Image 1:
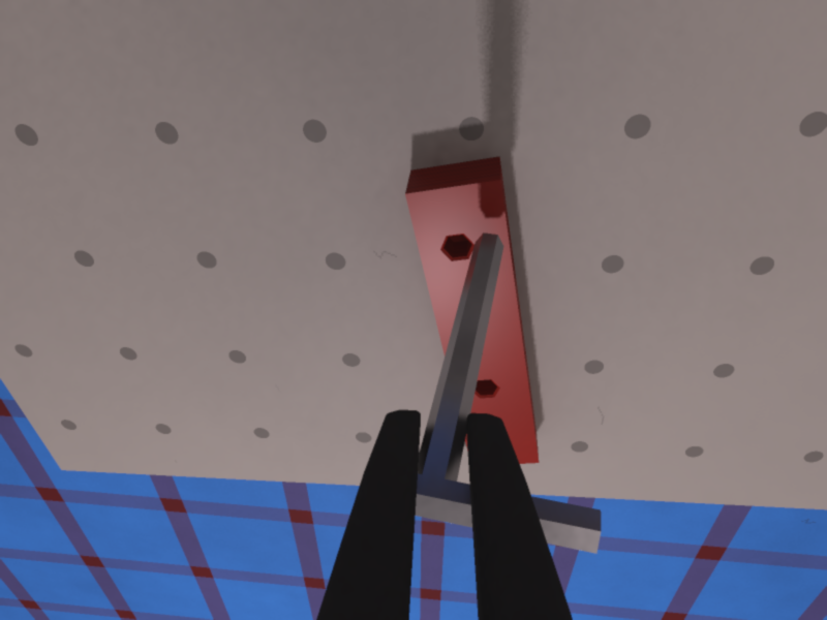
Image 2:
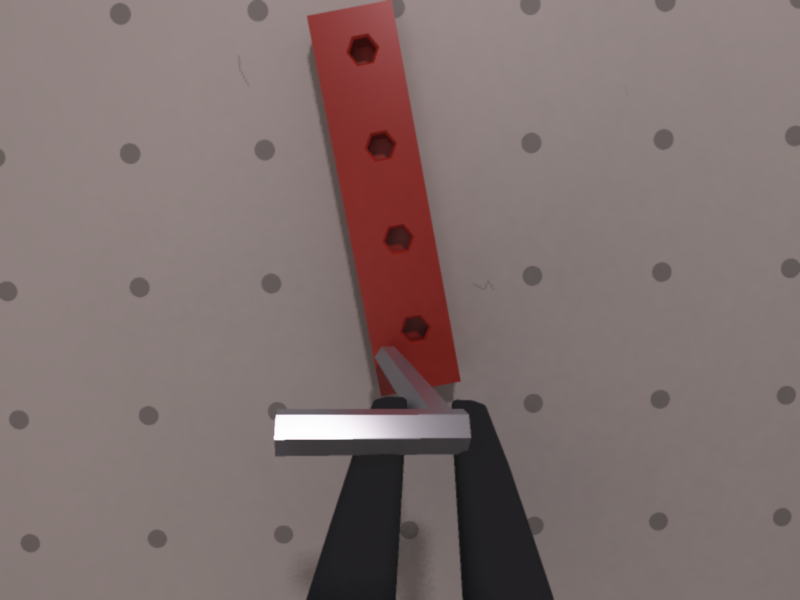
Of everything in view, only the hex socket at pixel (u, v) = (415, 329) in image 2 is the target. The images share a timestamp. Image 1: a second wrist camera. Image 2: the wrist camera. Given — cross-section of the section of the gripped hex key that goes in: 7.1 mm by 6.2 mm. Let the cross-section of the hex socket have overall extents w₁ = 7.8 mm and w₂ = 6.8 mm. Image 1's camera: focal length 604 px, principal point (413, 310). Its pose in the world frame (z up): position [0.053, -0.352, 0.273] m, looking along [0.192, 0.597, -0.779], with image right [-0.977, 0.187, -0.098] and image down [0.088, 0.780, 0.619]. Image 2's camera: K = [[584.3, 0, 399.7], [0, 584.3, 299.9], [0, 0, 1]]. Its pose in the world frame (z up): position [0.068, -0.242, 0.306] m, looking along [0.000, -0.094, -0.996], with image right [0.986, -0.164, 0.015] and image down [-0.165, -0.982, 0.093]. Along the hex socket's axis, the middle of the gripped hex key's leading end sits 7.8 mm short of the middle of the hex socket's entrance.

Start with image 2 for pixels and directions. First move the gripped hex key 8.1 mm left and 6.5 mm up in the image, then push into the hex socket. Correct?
No. That move goes the wrong way. Swing the gripped hex key's tail end 7 degrees left, pivoting on its tip. Turn it 13 degrees counterclockwise, as seen from its tail end. Move the gripped hex key 8.1 mm right and 6.5 mm up in the image. Then push it straight in.
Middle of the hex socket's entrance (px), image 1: (457, 247)
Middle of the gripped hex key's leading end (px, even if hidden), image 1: (489, 243)
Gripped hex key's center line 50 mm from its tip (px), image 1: (455, 392)
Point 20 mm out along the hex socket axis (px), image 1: (454, 292)
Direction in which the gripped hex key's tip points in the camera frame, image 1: [0.22, -0.63, 0.74]
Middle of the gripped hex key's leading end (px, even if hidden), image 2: (387, 357)
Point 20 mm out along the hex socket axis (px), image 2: (418, 341)
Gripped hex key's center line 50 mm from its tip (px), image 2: (418, 398)
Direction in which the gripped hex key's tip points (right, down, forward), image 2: [-0.14, -0.06, 0.99]
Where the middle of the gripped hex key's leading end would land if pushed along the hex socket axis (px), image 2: (387, 352)
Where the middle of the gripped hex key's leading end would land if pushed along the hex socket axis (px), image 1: (489, 227)
